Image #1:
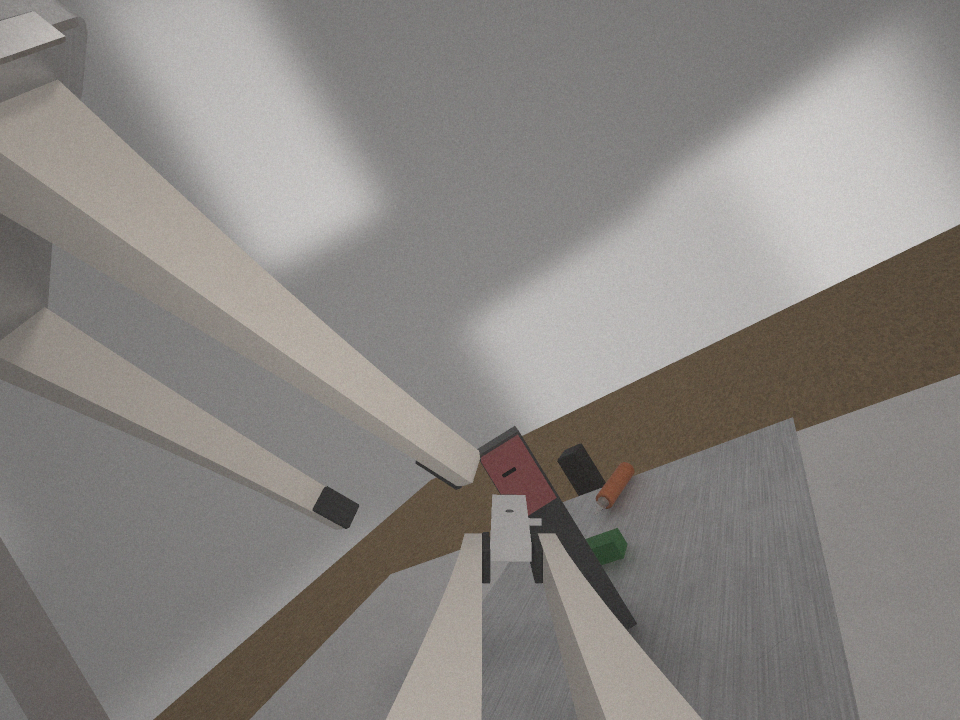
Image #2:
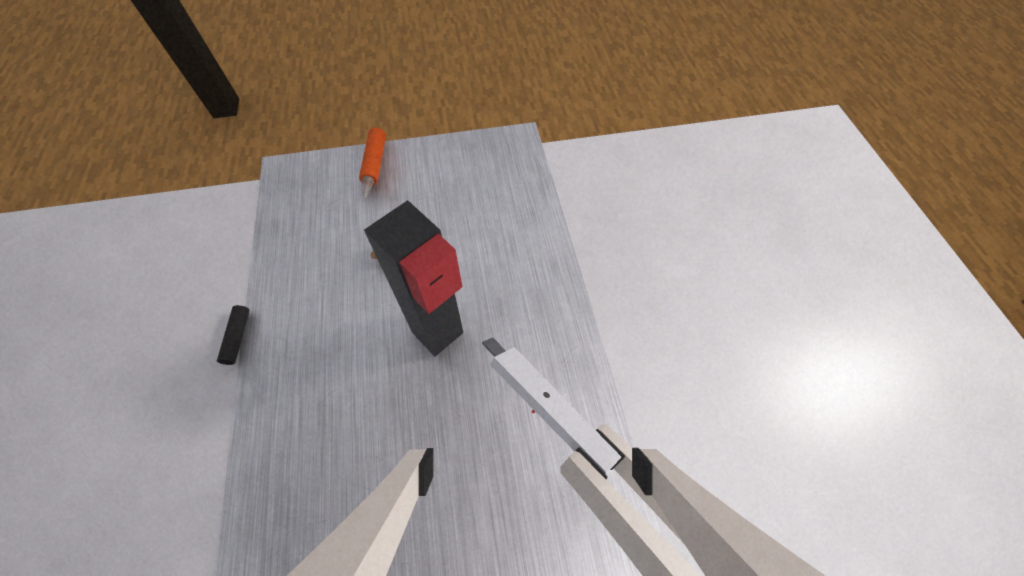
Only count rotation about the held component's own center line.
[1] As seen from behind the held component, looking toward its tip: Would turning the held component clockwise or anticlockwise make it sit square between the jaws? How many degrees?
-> Anticlockwise, 0.1 deg
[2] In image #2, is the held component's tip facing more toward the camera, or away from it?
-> Away
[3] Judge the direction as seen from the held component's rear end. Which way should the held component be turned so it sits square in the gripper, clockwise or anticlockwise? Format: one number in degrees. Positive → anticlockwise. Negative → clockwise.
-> 0.1
